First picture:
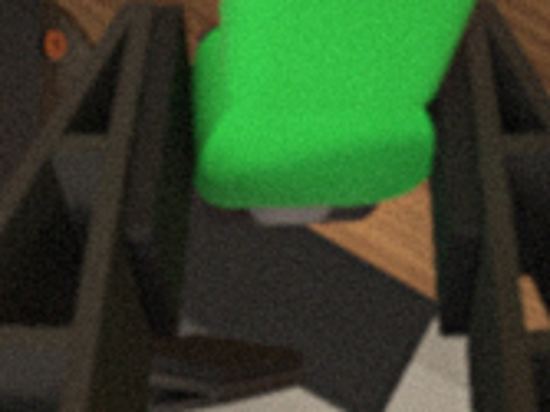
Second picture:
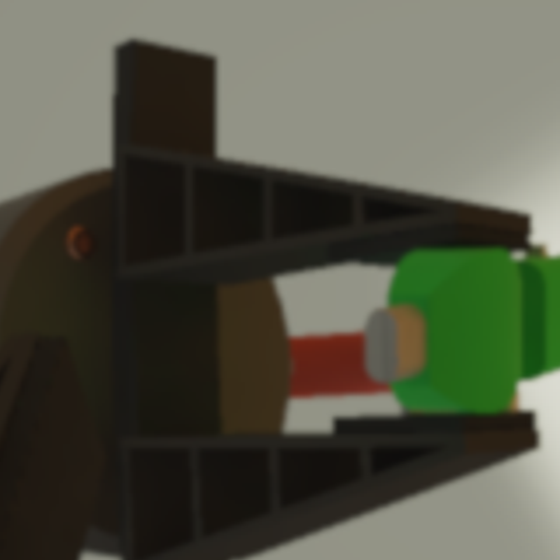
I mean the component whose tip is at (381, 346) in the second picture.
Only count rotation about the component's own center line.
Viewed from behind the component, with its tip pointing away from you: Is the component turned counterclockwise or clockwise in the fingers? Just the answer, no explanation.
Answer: counterclockwise
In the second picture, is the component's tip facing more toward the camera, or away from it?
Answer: toward
